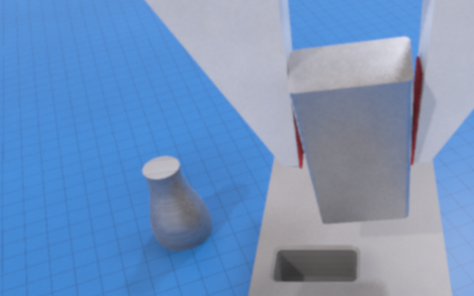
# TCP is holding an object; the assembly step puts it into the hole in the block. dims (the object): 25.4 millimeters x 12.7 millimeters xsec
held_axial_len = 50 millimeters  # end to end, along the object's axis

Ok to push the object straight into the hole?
Not yet. Swing the object's top 5.0° to the right and 14.1° further from the camera, pivoting on its bottom. Shift the object 16 mm to the left and 5 mm nearer to the camera. Then slide it straight in.

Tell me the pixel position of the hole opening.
(315, 263)

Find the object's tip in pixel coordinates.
(364, 203)

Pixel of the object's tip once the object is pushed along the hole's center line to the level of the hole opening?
(363, 249)
